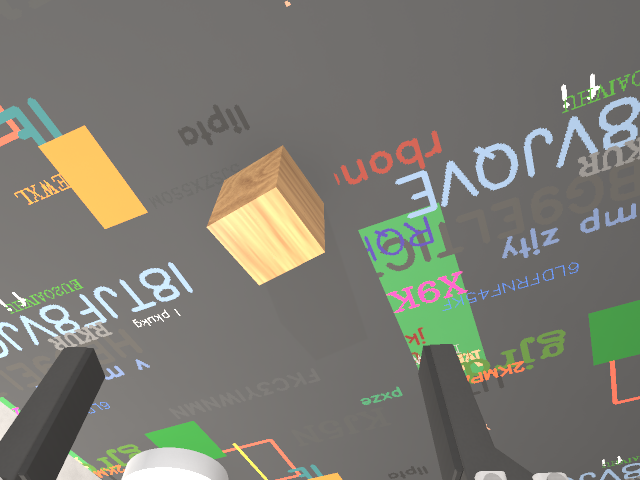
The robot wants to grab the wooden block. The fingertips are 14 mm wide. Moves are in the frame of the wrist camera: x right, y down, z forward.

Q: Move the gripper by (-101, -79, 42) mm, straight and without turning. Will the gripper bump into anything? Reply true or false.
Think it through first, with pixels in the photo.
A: Path of the gripper's tip: (260, 360) to (35, 149)
Height above the table: 114 mm to 35 mm
Nothing is in the way.
Answer: false

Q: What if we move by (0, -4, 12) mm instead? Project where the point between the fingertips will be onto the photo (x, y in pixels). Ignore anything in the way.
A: (264, 340)

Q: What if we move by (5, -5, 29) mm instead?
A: (283, 327)
